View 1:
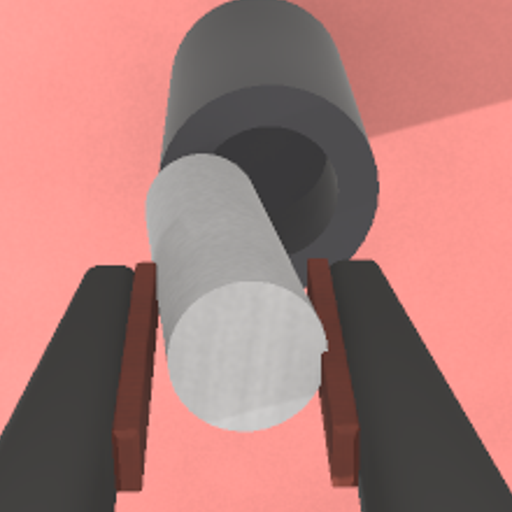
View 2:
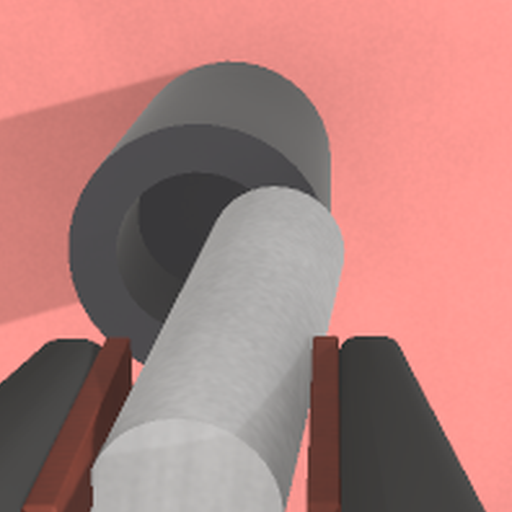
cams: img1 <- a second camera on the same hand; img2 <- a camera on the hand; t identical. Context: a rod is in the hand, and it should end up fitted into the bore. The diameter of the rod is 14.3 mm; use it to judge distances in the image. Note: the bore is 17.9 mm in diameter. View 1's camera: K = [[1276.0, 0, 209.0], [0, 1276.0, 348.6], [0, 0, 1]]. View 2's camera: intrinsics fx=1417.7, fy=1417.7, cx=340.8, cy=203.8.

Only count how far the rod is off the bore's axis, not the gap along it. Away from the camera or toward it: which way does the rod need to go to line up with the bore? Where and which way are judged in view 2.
away
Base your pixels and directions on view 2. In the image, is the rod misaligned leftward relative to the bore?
No
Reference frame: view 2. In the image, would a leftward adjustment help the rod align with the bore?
Yes
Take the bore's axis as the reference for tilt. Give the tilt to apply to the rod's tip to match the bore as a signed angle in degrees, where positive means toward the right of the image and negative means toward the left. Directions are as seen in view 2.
-4°
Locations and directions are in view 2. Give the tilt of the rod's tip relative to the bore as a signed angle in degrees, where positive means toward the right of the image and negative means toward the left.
+4°
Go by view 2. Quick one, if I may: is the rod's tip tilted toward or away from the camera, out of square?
Toward
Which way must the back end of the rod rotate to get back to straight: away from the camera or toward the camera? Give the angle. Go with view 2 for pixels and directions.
Toward the camera, 7°
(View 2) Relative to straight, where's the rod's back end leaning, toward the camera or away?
It's leaning away from the camera.
